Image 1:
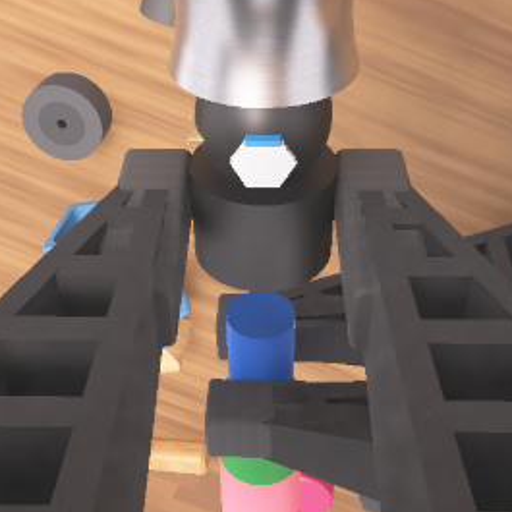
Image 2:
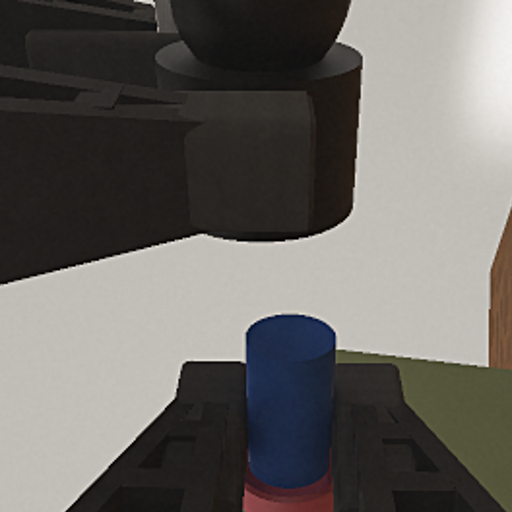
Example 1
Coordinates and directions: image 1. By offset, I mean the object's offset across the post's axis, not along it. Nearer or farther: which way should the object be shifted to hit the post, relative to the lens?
Farther
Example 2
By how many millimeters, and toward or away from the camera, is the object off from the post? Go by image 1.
3.5 mm toward the camera.
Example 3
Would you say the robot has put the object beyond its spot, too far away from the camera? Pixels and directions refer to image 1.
No
